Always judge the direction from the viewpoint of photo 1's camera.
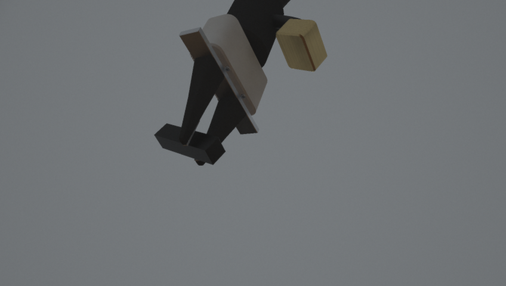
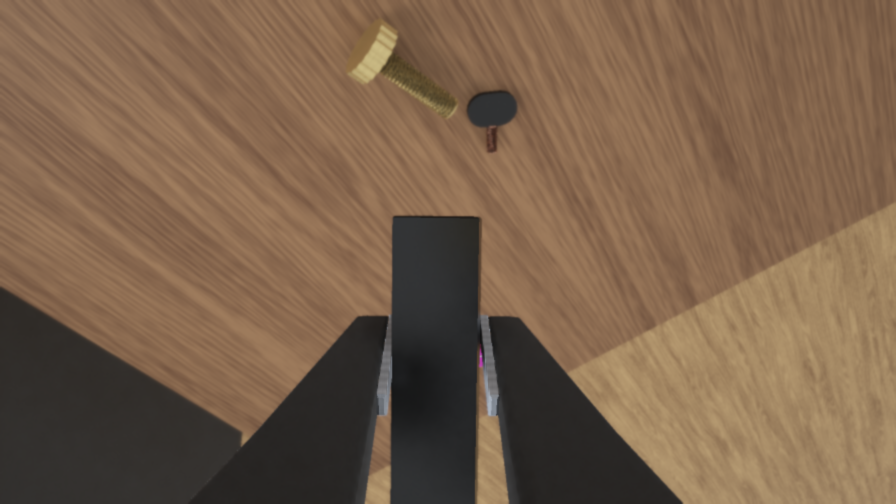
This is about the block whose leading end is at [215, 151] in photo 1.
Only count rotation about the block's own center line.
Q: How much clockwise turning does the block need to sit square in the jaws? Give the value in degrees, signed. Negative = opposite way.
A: -6
